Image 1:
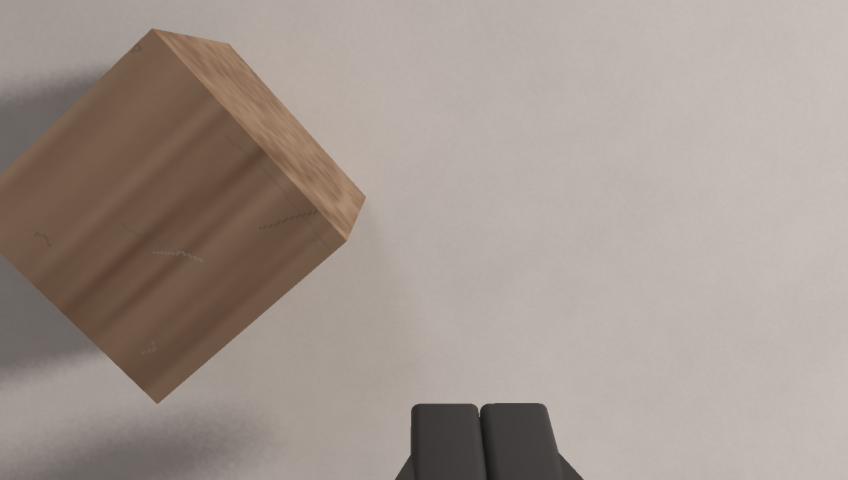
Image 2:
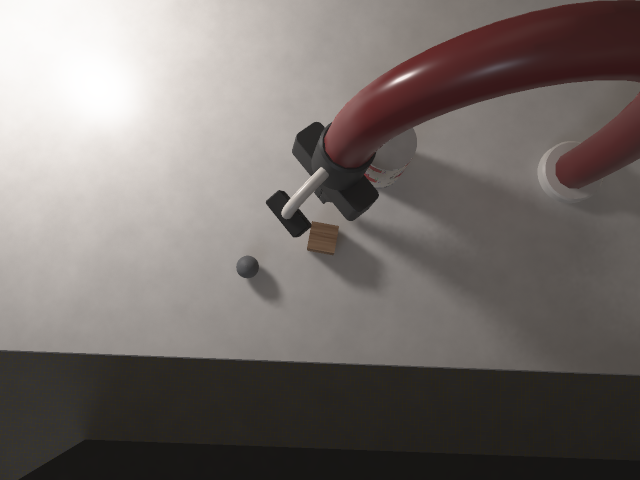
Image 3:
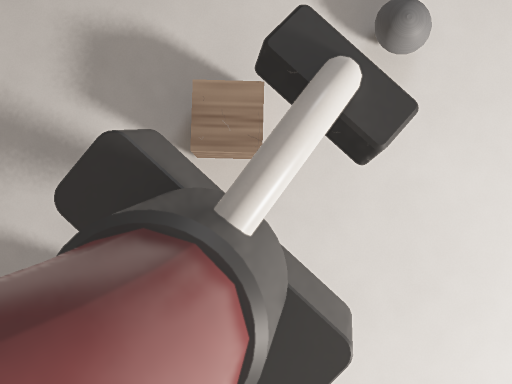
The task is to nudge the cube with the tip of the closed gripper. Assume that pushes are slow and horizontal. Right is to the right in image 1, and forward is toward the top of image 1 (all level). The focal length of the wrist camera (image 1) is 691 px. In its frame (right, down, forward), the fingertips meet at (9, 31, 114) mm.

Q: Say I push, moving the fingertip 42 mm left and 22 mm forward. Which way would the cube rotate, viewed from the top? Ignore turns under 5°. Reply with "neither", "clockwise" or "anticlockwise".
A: clockwise

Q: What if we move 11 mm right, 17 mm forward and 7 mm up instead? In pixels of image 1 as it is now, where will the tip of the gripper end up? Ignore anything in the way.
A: (558, 342)
